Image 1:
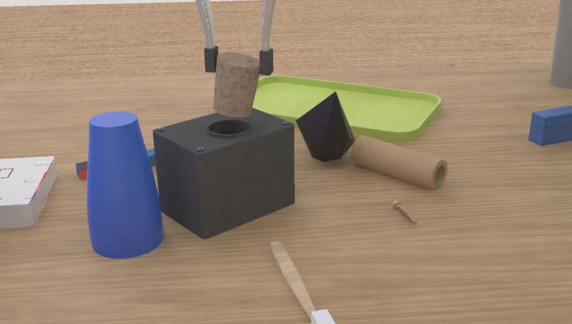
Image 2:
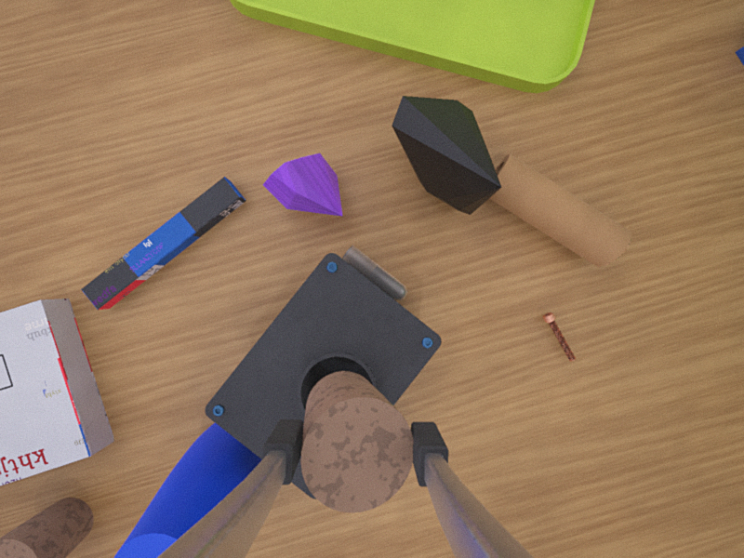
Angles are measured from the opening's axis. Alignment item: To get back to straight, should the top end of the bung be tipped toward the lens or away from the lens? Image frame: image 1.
The top end should be tipped 3° away from the lens.
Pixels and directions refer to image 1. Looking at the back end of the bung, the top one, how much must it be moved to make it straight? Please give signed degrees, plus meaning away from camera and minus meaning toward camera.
+3°
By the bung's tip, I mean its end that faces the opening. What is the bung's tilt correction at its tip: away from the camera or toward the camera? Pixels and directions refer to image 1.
The tip needs 3° toward the camera.
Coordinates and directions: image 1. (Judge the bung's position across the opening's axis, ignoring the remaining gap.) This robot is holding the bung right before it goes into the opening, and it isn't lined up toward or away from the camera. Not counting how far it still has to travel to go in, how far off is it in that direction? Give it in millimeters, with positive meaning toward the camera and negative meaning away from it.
+1.9 mm
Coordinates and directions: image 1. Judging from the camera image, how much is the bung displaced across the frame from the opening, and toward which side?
2.6 mm toward the right
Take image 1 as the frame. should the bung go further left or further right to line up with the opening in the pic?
further left
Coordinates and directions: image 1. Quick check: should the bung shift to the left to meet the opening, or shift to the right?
It should shift to the left.
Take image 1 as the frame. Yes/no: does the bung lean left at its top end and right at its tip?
no
